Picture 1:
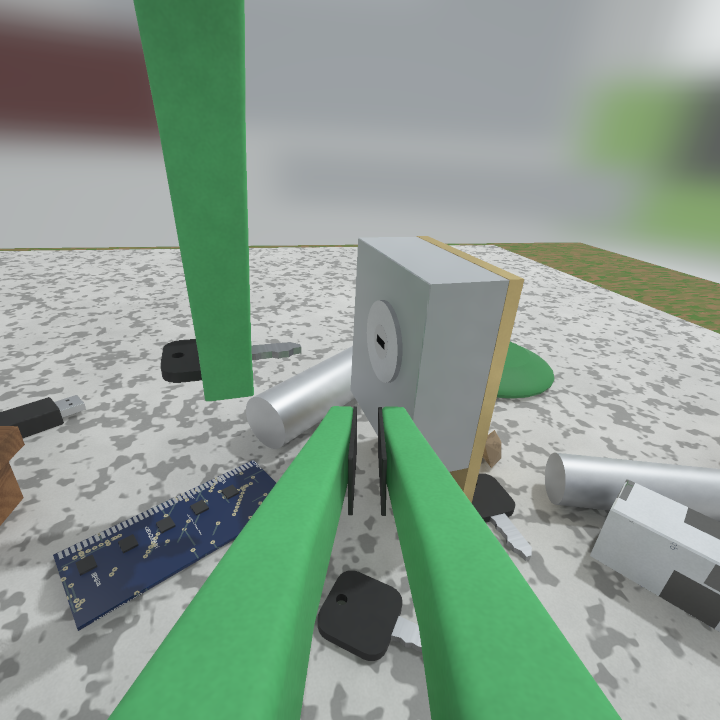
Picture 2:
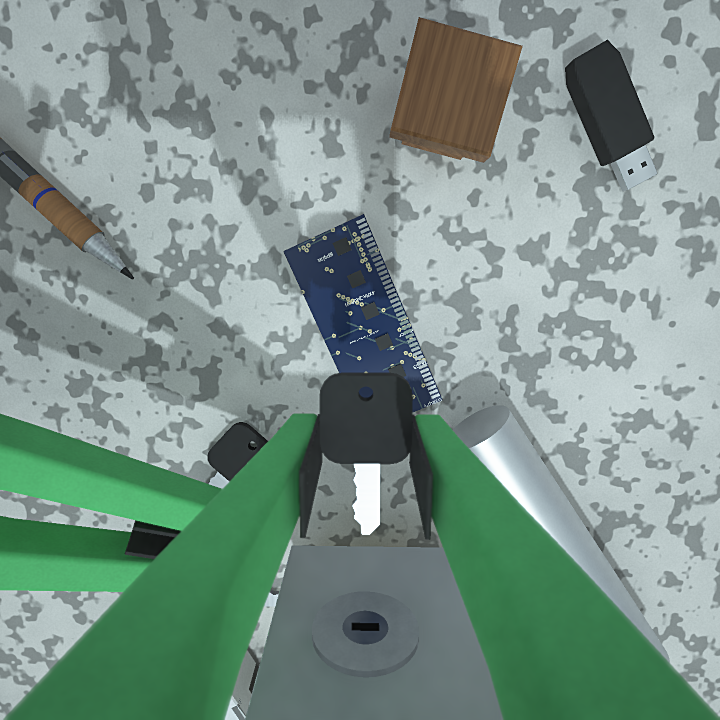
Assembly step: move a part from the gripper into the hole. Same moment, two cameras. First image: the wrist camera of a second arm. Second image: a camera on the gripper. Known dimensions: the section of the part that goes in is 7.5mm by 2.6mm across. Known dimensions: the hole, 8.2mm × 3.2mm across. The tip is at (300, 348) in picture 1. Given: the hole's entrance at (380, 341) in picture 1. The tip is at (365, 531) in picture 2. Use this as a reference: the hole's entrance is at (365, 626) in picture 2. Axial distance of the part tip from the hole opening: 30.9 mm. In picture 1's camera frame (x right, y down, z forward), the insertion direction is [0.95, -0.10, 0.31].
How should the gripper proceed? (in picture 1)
It's lined up and straight, so guide it straight in.

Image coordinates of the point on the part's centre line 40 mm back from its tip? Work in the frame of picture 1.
(181, 359)

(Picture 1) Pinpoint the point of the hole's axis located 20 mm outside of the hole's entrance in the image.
(330, 346)

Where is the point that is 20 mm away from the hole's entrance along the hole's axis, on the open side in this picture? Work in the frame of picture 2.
(365, 566)

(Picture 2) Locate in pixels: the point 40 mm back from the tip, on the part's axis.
(365, 395)

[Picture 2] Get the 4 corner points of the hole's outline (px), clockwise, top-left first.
(351, 622), (379, 623), (379, 631), (351, 630)

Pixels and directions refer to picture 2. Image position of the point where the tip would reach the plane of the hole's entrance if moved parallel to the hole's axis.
(365, 627)

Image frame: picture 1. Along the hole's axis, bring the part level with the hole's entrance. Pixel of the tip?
(380, 341)

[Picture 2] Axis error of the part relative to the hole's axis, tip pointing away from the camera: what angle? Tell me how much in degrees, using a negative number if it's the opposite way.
0.2

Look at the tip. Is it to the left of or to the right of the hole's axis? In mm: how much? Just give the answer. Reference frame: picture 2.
0.0 mm
